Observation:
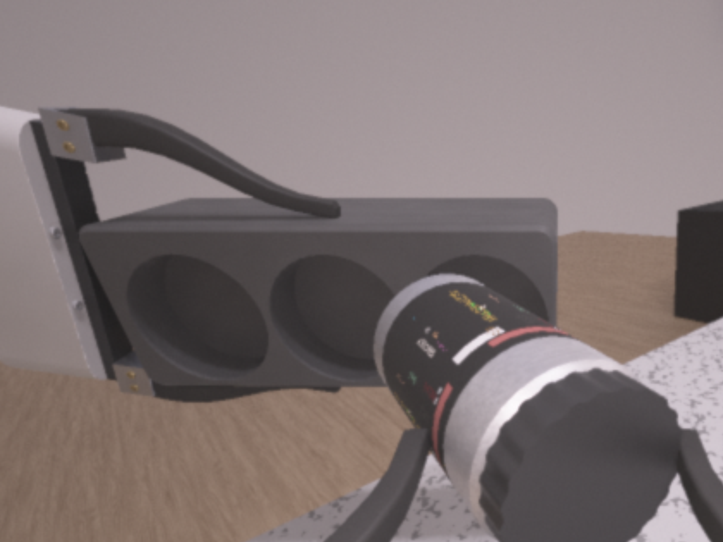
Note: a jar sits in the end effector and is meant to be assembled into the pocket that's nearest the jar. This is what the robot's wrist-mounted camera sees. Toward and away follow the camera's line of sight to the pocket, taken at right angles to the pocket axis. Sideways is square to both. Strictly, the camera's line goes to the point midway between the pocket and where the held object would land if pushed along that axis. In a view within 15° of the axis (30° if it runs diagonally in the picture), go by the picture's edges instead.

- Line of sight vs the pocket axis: 24°
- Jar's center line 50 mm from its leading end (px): [495, 390]
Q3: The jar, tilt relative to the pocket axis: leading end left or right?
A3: Left
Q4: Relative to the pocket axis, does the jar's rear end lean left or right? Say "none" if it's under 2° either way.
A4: Right
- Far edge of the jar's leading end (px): [429, 401]
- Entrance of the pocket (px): [480, 323]
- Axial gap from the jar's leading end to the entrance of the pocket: 31.9 mm
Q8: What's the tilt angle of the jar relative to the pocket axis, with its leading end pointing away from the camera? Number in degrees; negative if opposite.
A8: 17
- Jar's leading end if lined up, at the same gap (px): [470, 352]
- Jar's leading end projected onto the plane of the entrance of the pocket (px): [457, 314]
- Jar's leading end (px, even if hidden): [444, 343]
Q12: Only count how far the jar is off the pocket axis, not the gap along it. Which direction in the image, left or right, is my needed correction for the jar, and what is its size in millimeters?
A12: Right, 11.5 mm
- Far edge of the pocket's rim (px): [457, 377]
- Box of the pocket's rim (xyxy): [412, 255, 547, 382]
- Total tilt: 32°
